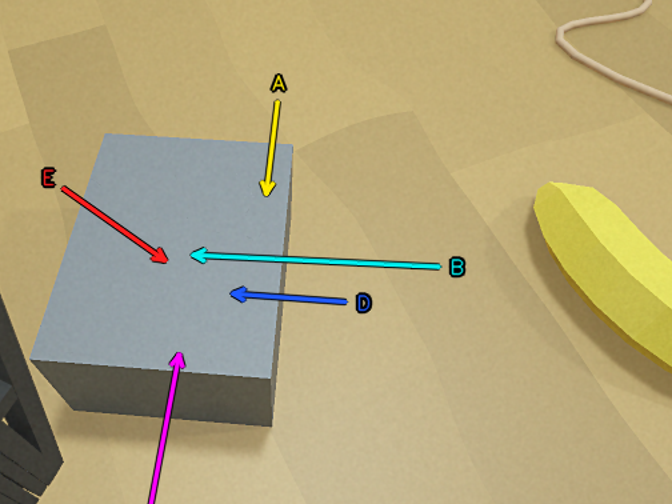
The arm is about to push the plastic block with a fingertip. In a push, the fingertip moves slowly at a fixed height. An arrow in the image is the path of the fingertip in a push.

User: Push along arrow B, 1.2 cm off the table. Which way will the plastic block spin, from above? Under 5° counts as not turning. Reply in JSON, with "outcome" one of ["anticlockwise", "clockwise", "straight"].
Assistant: {"outcome": "anticlockwise"}

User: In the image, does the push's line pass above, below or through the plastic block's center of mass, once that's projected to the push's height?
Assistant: Above it

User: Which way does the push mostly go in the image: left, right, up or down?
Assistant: left

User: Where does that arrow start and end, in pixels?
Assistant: From (438, 266) to (193, 255)
